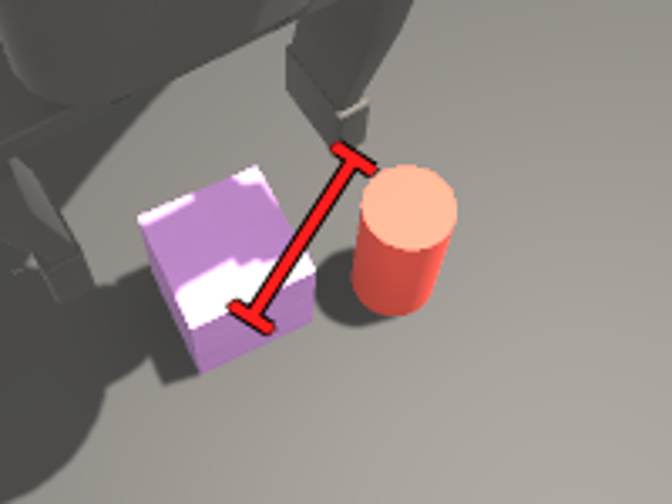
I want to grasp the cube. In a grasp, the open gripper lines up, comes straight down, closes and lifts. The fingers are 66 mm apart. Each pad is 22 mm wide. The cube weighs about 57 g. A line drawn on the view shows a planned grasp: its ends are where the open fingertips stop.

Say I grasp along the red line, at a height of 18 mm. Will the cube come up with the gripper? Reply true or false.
false
